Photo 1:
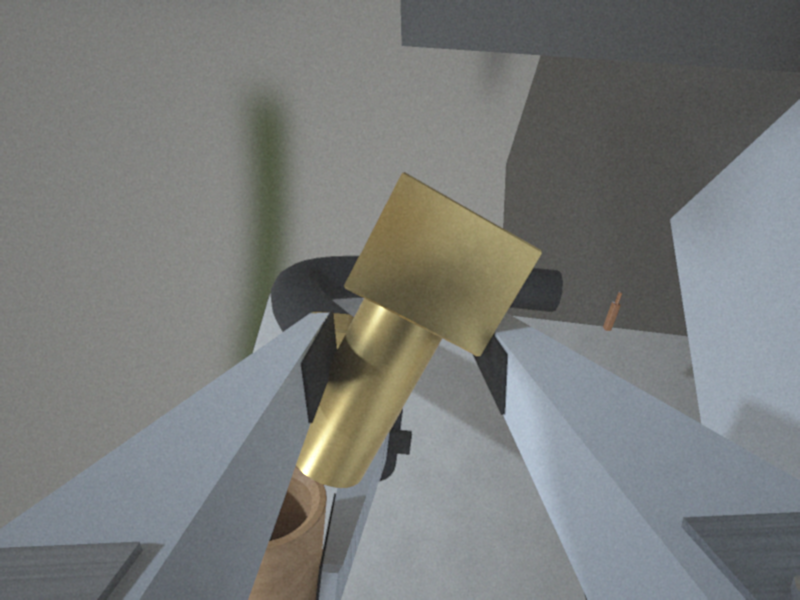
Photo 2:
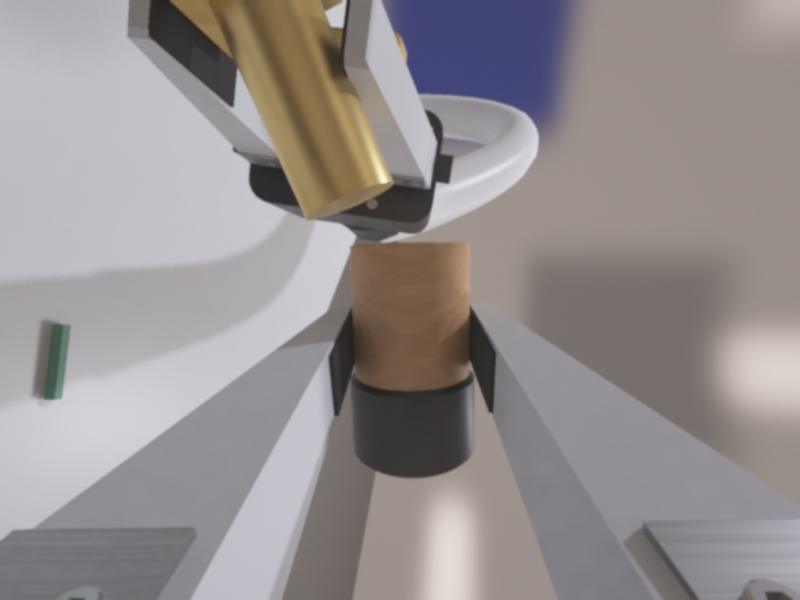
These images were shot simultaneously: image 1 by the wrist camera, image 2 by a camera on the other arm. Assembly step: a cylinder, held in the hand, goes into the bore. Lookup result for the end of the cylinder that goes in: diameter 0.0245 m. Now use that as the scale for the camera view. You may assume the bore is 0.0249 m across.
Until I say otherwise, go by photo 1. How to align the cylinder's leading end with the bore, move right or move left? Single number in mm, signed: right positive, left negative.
-16.0
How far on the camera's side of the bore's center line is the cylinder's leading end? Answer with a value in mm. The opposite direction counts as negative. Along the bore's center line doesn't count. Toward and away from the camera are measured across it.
-3.5
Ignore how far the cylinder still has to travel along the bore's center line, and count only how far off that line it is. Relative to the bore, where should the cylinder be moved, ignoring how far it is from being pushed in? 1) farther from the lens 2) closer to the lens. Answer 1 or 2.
2
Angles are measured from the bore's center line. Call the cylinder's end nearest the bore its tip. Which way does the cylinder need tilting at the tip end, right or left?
Right
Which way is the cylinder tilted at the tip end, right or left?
Left
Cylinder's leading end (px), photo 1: [327, 456]
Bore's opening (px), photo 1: [268, 499]
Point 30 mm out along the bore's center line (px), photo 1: [272, 406]
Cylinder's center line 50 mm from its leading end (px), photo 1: [406, 312]
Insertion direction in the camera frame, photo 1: [-0.13, 0.96, 0.26]
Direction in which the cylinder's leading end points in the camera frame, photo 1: [-0.47, 0.87, 0.16]
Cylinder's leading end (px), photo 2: [350, 201]
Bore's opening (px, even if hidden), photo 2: [409, 244]
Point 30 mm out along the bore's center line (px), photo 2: [407, 131]
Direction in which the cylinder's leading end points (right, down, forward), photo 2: [0.38, 0.91, 0.18]
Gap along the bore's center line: 11.2 mm
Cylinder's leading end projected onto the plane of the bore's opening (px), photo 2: [352, 245]
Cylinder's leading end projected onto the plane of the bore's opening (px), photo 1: [324, 487]
